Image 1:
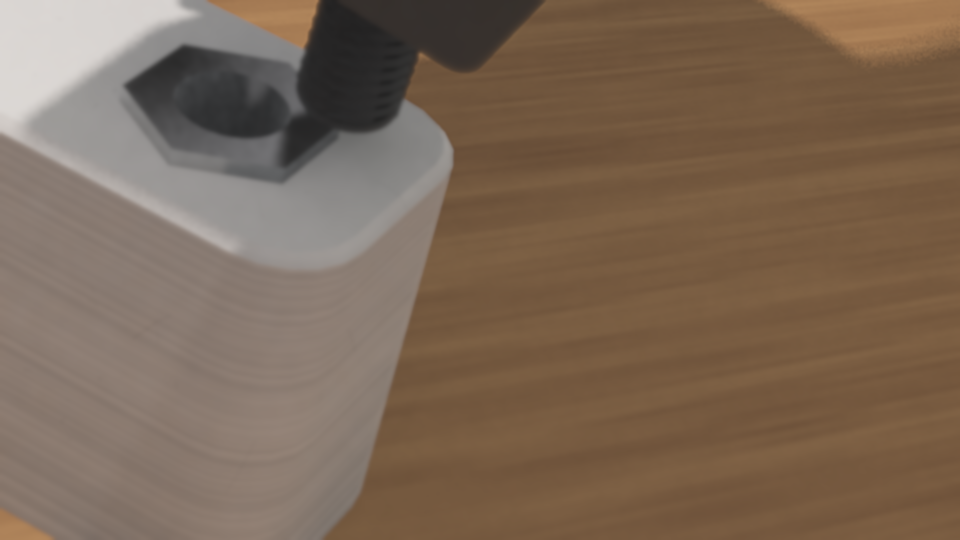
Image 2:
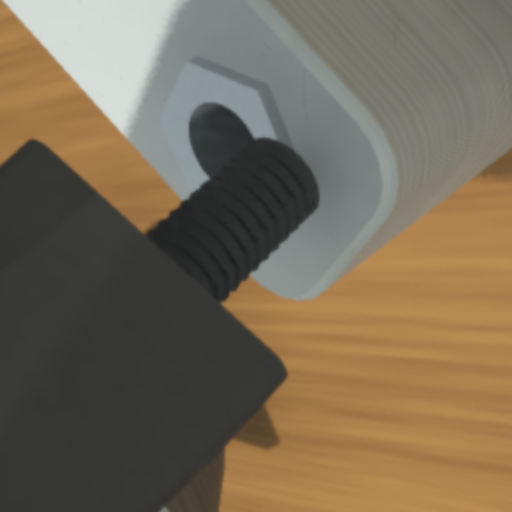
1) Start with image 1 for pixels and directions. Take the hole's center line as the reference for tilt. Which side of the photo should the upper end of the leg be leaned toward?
The left.

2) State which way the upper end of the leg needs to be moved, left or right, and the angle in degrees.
Left, 3 degrees

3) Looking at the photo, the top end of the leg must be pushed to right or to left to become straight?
left

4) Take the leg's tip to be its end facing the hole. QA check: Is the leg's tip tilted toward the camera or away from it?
The tip is tilted 11° away from the camera.

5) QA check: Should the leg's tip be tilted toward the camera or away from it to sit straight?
The tip should be tilted 11° toward the camera.

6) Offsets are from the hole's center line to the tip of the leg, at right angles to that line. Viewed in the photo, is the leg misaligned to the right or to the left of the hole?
Right

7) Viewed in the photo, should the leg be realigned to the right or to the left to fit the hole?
Left

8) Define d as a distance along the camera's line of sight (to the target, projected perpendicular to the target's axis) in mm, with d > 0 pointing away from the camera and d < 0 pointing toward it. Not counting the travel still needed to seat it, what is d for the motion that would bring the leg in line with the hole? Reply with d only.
-3
